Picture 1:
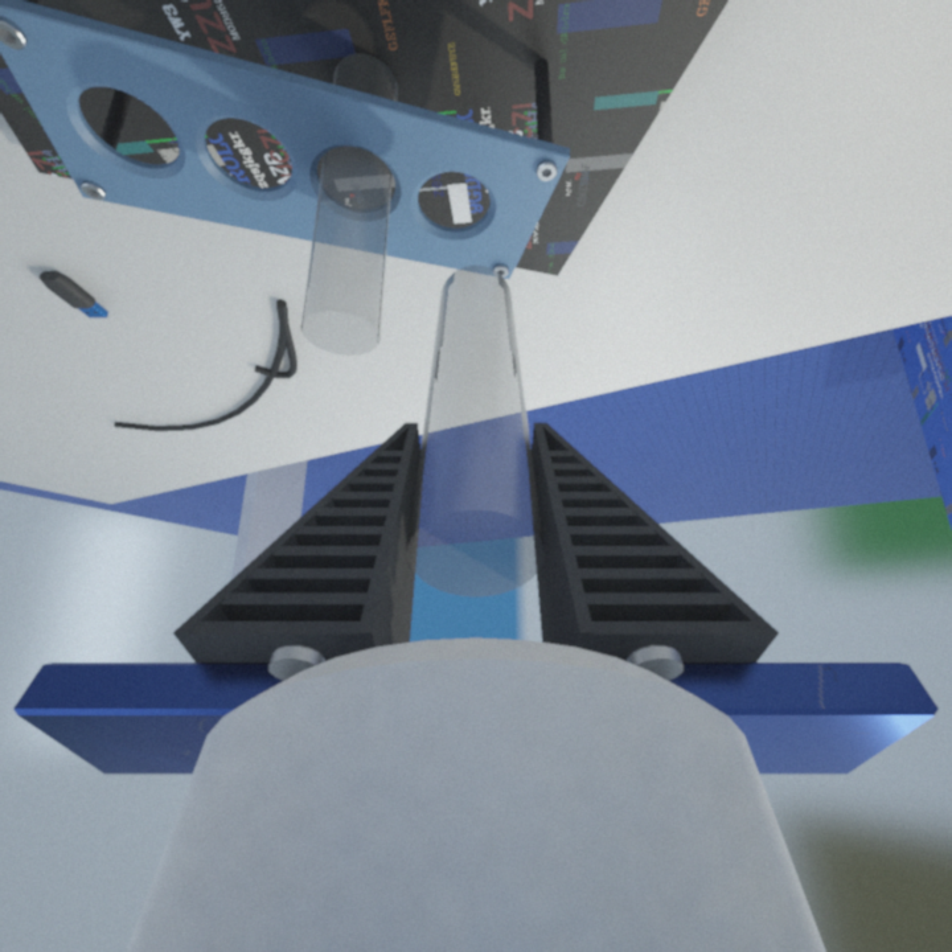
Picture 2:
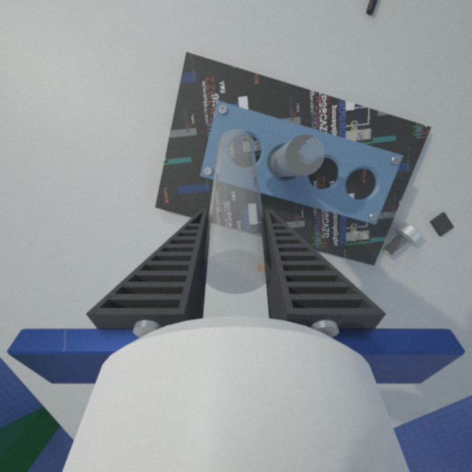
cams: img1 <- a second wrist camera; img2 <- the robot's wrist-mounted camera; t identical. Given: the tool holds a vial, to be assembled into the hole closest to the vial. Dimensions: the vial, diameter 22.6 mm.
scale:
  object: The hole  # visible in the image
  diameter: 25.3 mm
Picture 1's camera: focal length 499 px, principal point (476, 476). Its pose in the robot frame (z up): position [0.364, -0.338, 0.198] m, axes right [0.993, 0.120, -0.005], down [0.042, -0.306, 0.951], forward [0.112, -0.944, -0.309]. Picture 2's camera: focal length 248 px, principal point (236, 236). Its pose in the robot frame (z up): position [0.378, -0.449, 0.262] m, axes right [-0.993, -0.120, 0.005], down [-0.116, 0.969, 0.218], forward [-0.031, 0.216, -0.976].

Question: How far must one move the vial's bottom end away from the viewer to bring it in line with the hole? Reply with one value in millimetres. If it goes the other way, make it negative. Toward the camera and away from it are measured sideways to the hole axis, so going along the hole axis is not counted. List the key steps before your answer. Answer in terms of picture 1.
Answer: Tip at (475, 300), hole at (453, 208)
Gap along the axis ≈ 39.3 mm
Pushed straight in, it lands at (476, 203)
Its miss has a component of 5.5 px toward the viewer
Scale that way ≈ 2.4 px/mm
Offset = 5.5 / 2.4 = 2.3 mm
So: 2.3
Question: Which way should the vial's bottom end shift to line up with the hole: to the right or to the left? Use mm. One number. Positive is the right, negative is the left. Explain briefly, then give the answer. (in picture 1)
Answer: Tip at (475, 300), hole at (453, 208)
Gap along the axis ≈ 39.3 mm
Pushed straight in, it lands at (476, 203)
Its miss has a component of 22.6 px to the right
Scale that way ≈ 2.92 px/mm
Offset = 22.6 / 2.92 = 7.7 mm
So: -7.7
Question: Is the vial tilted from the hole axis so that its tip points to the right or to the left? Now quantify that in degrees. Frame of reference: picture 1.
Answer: Right, 1°
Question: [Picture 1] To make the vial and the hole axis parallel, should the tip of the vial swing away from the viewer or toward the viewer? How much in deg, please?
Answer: Toward, 30°
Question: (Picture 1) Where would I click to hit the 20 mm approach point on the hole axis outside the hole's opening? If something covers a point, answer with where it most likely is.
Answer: (452, 255)
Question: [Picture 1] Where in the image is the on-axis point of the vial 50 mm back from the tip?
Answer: (475, 385)
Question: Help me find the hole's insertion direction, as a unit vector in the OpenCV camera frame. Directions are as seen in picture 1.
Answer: [0.00, -0.95, 0.31]
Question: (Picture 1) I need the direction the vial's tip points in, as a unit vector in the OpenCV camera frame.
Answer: [0.00, -0.67, 0.74]
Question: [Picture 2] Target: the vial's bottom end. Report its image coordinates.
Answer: (236, 146)
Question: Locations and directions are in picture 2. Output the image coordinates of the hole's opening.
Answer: (245, 150)
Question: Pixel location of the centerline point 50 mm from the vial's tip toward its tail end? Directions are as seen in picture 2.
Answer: (236, 188)
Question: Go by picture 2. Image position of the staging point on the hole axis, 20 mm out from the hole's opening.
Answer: (246, 147)
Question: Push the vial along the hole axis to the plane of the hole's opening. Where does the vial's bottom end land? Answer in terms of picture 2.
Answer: (235, 153)
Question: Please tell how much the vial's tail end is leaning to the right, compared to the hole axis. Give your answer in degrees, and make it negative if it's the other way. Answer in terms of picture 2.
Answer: 0
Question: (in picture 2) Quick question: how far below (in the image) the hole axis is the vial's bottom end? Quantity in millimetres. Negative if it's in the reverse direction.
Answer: 2.0
